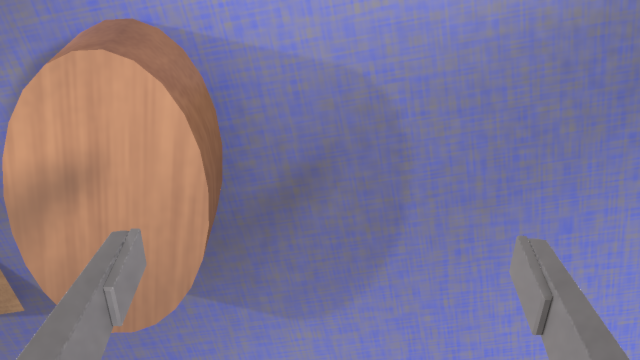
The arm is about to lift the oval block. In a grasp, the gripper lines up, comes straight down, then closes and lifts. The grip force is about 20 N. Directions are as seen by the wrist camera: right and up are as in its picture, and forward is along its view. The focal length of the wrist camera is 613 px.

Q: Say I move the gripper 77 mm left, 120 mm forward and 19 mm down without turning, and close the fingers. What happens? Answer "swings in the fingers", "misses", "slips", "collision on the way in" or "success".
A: success
